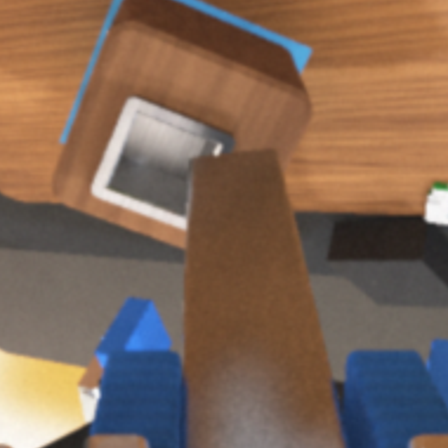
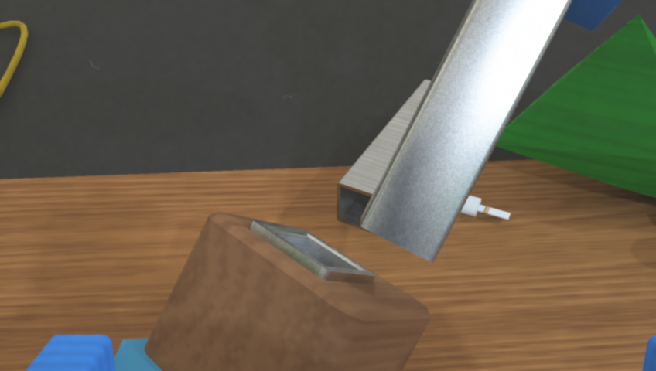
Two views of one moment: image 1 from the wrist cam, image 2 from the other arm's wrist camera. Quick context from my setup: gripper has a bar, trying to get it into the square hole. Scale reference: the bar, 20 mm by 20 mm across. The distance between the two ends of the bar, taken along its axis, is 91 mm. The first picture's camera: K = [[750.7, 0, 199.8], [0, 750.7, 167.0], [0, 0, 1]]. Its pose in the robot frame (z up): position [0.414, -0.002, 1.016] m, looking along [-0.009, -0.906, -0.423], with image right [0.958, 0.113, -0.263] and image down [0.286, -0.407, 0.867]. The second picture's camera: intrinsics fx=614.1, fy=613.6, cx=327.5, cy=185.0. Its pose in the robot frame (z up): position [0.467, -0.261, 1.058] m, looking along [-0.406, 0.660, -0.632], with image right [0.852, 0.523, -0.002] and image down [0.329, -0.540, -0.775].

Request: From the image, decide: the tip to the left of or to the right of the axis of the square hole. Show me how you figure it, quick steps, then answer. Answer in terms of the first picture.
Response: Tip at (237, 193), square hole at (162, 166)
Gap along the axis ≈ 12.2 mm
Pushed straight in, it lands at (235, 170)
Its miss has a component of 72.6 px right
Scale that way ≈ 4.19 px/mm
Offset = 72.6 / 4.19 = 17.3 mm
Final answer: right
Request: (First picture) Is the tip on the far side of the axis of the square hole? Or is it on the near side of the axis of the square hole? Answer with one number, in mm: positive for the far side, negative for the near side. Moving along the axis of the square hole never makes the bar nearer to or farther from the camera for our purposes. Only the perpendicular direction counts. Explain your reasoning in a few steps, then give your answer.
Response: The first picture: tip at (237, 193), square hole at (162, 166)
The second picture: tip at (395, 238), square hole at (315, 248)
Let g be the gap along the axis, d the offset away from the first picture's camera, and s the offset to the right in the first picture
s ≈ 17.3 mm
In the first picture it looks 4.0 mm out along the axis: 0.41 g + 0.9 d - 0.11 s = 4.0
In the second picture it looks 11.4 mm out along the axis: 0.98 g - 0.18 d - 0.02 s = 11.4
Solving: g = 12.2 mm, d = 1.0 mm
Final answer: 1.0
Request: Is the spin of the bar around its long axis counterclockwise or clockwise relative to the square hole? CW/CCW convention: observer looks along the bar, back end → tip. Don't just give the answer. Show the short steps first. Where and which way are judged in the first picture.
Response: Across its tip, its midline runs from (193, 197) to (281, 188)
Matched to the square hole, that would run from (196, 177) to (277, 208)
So it's rolled about 30° counterclockwise
Final answer: counterclockwise
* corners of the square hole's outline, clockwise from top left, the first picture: (137, 113), (218, 145), (185, 216), (107, 187)
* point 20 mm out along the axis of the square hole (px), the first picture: (158, 205)
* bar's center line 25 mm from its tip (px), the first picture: (243, 250)
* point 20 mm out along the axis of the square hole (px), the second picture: (350, 180)
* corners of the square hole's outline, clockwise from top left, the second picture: (266, 225), (308, 234), (362, 269), (324, 264)
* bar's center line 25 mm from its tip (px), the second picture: (440, 152)
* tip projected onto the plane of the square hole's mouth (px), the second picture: (373, 280)
